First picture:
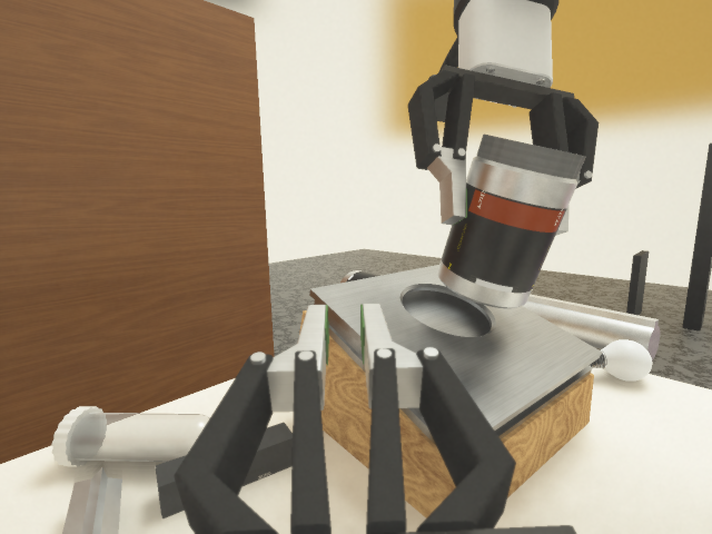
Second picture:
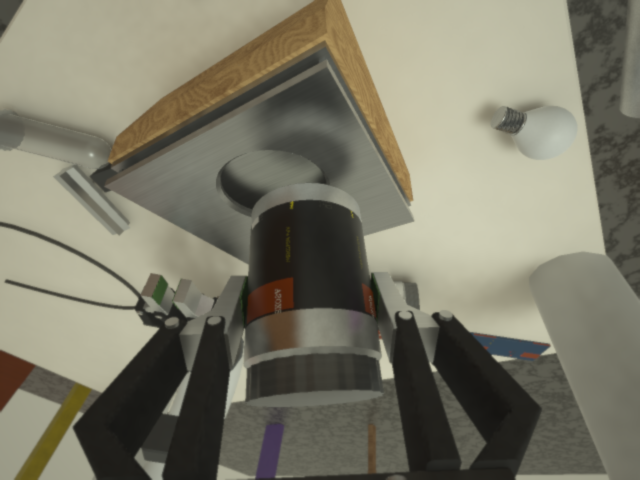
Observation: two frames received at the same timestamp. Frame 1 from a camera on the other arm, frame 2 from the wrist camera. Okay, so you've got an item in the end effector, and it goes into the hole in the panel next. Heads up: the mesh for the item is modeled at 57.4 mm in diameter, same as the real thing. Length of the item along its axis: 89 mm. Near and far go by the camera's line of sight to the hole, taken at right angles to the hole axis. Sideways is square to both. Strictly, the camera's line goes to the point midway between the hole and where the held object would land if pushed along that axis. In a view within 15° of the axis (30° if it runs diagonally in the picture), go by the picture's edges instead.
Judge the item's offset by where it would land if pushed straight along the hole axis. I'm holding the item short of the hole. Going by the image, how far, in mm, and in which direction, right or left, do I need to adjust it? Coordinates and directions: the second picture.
17.5 mm, left
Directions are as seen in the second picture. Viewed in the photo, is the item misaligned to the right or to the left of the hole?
Right
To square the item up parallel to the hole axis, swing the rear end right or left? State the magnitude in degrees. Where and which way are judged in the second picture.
left, 1°
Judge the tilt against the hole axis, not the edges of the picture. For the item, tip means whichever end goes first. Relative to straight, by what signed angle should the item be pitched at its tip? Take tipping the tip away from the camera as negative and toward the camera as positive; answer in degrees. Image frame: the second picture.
+2°
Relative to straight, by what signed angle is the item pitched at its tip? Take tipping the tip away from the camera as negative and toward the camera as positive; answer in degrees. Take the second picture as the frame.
-2°
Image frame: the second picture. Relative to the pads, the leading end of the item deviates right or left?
left
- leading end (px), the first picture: (480, 286)
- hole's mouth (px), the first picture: (447, 307)
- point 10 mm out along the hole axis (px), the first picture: (451, 294)
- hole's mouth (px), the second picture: (274, 190)
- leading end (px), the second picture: (306, 215)
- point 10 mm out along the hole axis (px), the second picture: (273, 205)
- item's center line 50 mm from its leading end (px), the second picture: (310, 304)
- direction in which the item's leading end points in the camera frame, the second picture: [-0.06, -0.86, 0.51]
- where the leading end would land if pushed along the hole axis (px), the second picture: (305, 189)
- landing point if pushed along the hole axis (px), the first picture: (471, 309)
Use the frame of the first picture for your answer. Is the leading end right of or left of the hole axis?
right
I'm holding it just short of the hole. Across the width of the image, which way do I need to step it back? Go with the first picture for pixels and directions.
To the left.
